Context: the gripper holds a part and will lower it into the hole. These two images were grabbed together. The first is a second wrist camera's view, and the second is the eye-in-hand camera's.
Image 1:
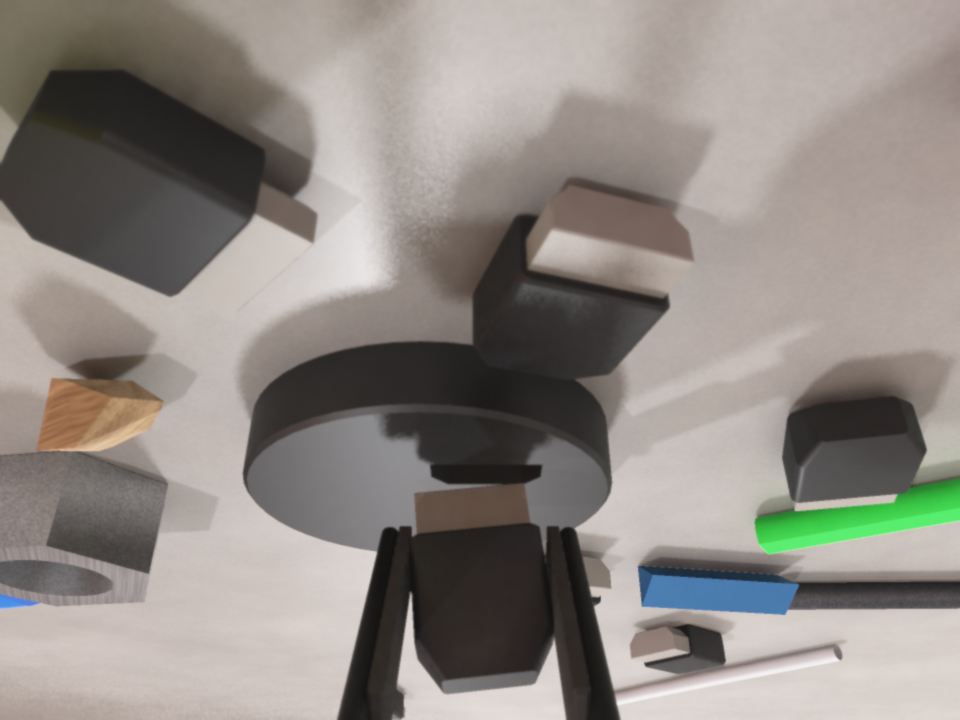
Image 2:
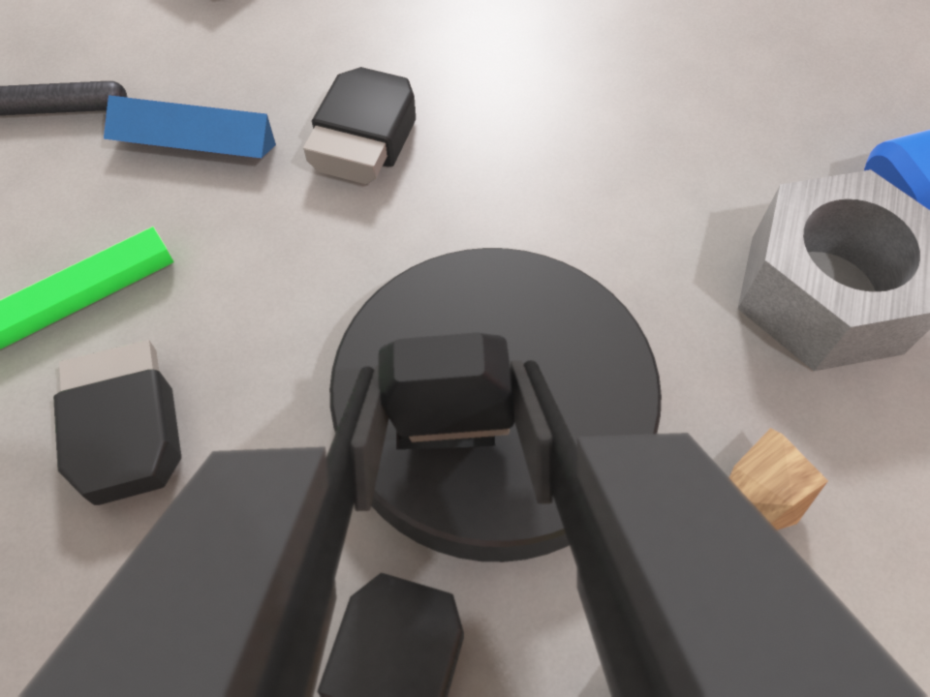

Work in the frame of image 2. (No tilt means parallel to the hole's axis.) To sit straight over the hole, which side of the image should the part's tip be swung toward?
Left
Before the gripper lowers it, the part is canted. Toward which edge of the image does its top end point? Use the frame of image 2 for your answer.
Left
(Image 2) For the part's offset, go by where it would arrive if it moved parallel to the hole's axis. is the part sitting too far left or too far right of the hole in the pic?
too far right
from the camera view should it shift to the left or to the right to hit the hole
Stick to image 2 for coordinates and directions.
to the left
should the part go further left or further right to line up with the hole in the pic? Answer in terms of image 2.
further left
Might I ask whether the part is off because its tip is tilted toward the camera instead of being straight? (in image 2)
No
